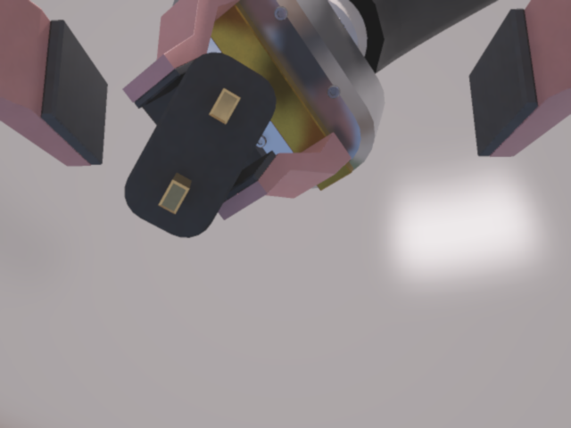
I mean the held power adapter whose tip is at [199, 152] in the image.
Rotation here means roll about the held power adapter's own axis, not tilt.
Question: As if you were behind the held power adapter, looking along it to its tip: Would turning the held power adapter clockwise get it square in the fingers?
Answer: no
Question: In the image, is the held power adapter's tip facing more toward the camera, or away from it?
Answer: toward
